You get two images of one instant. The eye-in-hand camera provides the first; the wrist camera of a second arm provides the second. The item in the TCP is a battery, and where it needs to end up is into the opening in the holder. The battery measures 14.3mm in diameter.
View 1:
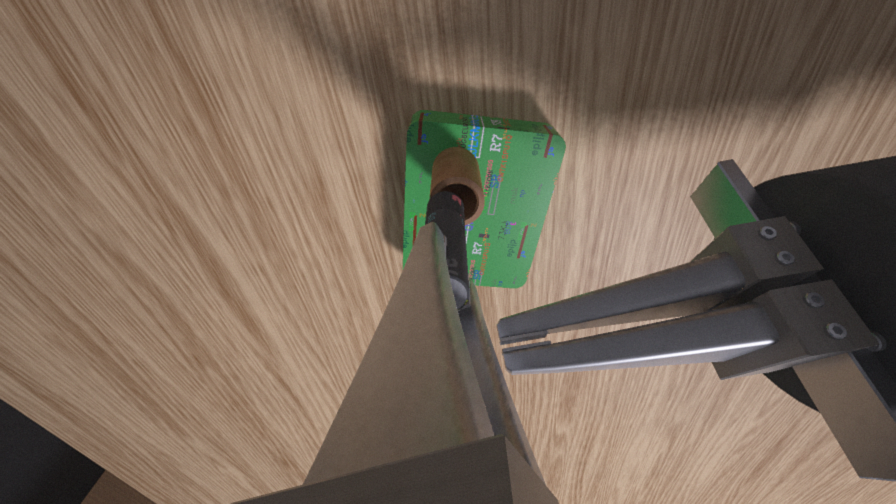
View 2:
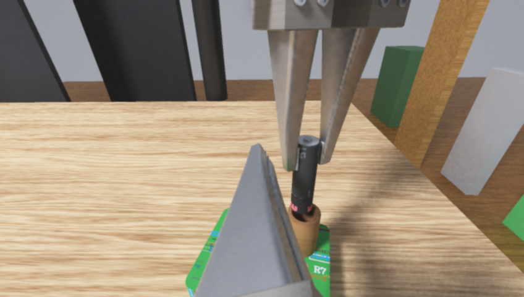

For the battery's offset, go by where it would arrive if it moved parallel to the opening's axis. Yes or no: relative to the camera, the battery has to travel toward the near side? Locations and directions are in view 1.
Yes
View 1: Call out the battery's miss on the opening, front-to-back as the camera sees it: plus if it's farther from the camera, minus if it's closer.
+2 mm
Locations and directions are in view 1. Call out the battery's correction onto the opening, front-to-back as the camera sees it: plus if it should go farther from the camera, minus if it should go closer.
-2 mm
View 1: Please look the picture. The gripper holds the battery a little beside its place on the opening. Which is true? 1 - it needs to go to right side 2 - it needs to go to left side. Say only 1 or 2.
1
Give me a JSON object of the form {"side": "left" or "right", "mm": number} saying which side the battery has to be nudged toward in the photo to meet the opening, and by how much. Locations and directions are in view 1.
{"side": "right", "mm": 4}
